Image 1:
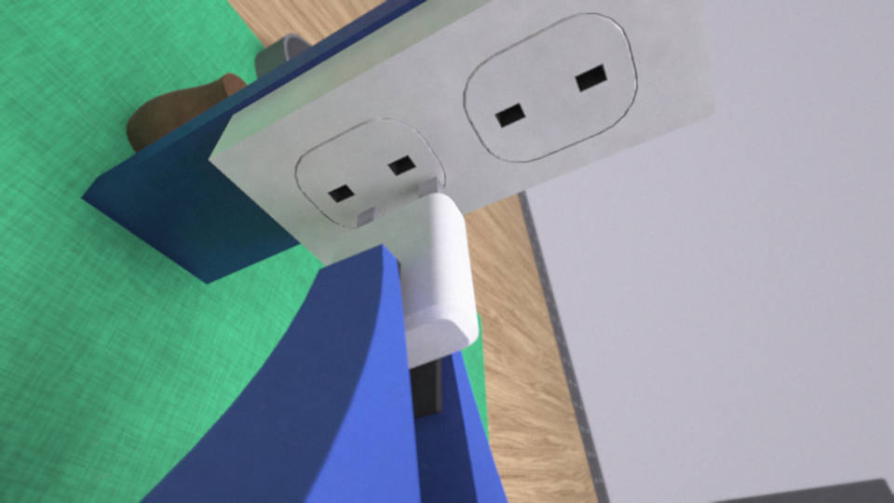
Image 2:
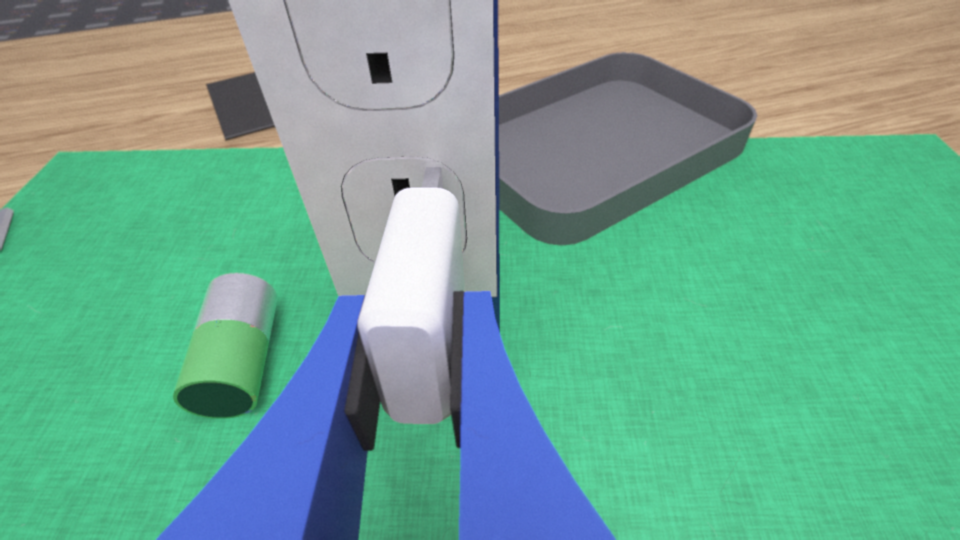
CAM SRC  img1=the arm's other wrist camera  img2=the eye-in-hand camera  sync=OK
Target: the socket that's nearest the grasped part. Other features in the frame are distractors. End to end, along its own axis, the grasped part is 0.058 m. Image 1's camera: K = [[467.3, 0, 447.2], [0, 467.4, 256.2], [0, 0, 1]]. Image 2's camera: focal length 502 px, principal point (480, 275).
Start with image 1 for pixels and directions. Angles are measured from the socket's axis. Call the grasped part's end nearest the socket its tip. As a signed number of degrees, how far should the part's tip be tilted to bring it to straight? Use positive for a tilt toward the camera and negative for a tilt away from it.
+5°
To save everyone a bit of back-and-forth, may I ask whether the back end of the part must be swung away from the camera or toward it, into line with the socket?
Away
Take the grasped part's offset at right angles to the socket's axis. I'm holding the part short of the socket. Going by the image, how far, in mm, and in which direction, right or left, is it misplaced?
9.3 mm, right
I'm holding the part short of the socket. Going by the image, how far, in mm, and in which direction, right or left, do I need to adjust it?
9.3 mm, left
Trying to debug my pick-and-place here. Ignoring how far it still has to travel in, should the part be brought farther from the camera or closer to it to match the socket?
Closer
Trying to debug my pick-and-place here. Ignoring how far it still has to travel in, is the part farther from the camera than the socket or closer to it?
Farther
